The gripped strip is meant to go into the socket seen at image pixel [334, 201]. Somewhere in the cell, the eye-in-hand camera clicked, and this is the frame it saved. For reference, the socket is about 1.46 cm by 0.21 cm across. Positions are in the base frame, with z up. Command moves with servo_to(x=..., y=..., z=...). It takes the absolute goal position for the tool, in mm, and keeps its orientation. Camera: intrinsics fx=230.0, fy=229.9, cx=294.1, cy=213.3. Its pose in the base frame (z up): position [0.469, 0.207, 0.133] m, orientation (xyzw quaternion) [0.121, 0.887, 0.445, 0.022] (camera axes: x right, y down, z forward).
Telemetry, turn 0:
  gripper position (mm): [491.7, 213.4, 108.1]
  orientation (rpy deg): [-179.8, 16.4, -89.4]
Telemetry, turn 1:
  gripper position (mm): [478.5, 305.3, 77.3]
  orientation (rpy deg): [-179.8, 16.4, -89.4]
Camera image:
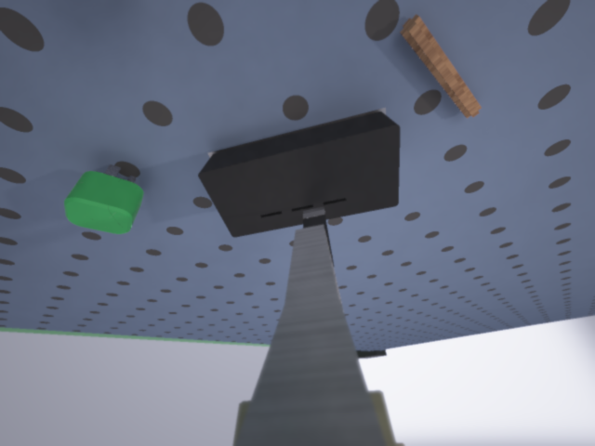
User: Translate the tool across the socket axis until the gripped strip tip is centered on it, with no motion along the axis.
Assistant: servo_to(x=464.6, y=305.9, z=77.5)
